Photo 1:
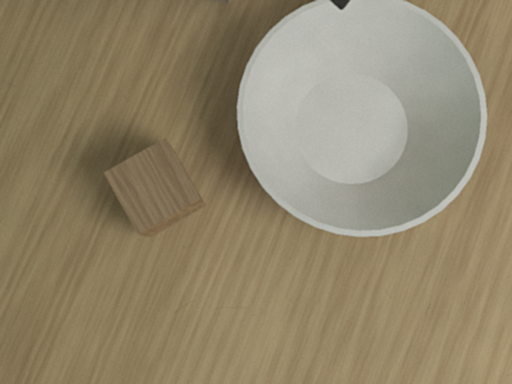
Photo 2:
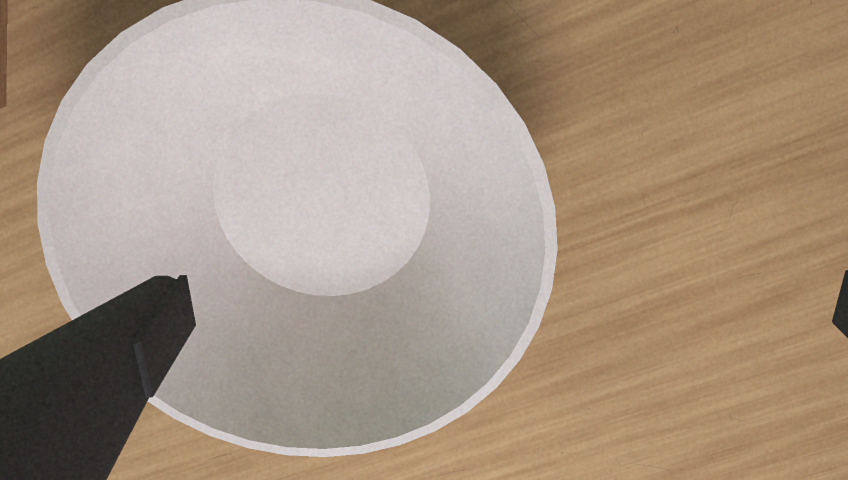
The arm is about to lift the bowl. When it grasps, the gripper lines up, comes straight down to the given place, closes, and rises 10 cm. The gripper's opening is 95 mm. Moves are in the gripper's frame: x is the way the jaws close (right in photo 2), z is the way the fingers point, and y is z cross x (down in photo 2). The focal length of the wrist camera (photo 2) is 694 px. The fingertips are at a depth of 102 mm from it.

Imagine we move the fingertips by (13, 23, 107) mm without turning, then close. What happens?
It swings in the fingers, since they grip too far from its center of mass.

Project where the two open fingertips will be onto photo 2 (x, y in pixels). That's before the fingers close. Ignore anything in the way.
(361, 190) and (677, 187)
